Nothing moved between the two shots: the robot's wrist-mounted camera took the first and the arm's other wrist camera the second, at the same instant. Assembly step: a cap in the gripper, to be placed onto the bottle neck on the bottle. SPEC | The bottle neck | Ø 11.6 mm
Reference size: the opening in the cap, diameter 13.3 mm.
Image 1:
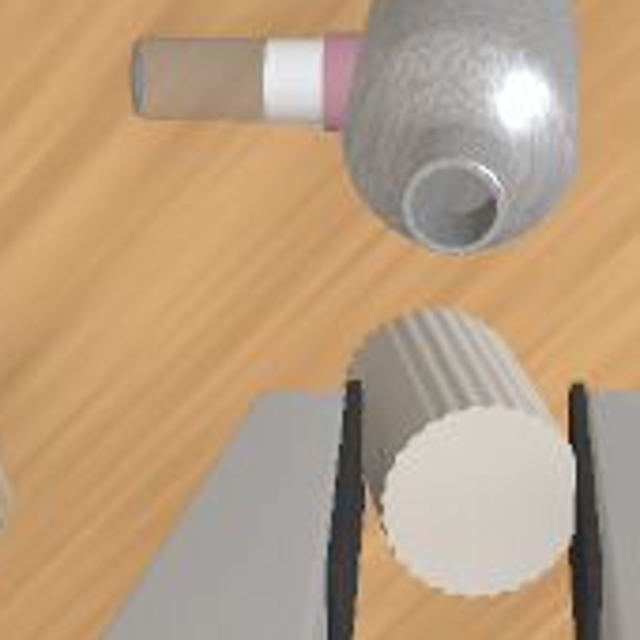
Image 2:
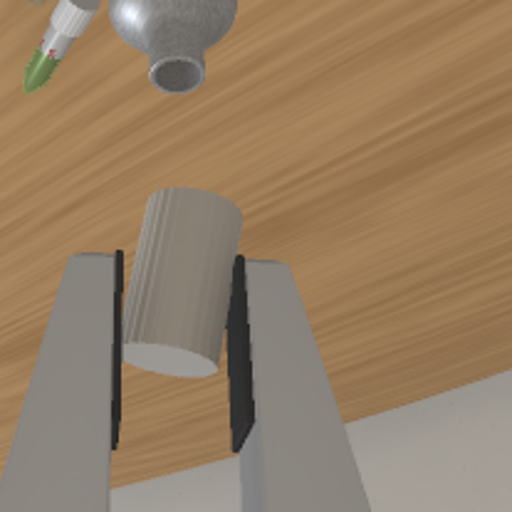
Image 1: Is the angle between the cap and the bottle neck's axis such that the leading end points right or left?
left
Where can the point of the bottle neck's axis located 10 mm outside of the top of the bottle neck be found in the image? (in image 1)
[450, 244]
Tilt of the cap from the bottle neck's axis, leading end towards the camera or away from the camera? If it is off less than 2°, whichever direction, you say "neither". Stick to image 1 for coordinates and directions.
away
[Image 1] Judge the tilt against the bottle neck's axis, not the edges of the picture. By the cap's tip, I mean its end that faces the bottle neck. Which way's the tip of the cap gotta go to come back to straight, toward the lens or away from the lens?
Toward
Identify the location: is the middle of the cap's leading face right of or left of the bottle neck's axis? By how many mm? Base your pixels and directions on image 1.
left, 0.6 mm
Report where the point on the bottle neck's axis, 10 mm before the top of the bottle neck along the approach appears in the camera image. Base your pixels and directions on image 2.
[180, 112]
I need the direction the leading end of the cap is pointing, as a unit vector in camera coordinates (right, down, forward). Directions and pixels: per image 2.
[0.19, -0.90, 0.38]
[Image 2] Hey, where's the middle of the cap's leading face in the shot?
[195, 211]
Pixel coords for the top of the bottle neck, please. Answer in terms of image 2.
[177, 76]
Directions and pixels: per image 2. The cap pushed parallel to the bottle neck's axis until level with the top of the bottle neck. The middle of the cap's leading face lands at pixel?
[184, 63]
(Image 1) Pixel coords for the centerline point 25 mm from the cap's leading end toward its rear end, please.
[478, 491]
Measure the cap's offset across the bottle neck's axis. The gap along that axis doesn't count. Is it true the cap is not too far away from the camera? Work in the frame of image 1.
No
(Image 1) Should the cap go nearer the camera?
Yes
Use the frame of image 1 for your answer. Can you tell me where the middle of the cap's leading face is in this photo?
[430, 393]
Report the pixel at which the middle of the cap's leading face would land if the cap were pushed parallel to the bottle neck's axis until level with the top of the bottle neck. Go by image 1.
[445, 239]
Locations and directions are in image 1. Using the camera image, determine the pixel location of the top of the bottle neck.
[453, 207]
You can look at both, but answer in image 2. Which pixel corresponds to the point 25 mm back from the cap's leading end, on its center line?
[168, 346]
